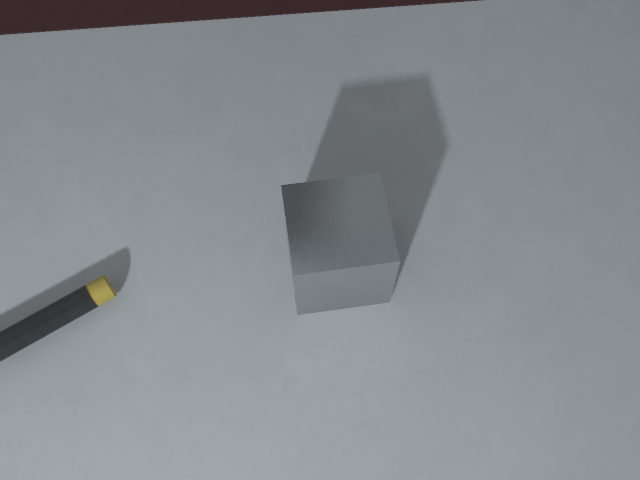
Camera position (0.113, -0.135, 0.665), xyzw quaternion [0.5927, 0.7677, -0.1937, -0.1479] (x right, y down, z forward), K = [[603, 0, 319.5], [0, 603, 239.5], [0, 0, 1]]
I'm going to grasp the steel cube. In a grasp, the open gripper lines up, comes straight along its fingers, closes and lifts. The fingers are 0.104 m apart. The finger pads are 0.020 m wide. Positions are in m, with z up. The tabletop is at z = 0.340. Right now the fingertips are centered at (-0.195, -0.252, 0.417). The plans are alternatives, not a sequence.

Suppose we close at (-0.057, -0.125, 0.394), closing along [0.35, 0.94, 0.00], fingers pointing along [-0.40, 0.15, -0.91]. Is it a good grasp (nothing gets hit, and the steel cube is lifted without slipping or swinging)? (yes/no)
no

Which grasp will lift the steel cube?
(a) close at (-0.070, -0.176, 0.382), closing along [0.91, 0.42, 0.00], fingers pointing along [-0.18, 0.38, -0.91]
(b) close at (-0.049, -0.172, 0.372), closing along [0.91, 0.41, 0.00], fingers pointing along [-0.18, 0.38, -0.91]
(b)

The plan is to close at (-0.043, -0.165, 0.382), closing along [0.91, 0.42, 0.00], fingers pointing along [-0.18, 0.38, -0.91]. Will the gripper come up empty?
No.

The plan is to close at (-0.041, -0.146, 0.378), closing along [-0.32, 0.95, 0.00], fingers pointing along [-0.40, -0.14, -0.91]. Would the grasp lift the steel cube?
Yes

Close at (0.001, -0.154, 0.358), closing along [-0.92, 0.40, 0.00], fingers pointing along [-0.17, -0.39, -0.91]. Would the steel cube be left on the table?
Yes.

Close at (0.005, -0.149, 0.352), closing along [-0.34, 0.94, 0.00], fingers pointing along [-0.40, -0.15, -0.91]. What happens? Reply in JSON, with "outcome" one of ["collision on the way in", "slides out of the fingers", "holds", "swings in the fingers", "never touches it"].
{"outcome": "never touches it"}

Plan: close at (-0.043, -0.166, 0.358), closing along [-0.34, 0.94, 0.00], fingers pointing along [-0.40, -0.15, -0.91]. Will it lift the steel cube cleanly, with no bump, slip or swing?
Yes

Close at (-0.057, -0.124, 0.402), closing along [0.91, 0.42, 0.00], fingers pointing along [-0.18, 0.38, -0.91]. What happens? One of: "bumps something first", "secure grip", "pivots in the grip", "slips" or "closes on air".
closes on air

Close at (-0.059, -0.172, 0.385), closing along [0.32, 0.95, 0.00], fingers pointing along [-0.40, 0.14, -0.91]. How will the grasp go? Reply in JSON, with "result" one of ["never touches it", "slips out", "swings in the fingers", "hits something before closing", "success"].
{"result": "slips out"}
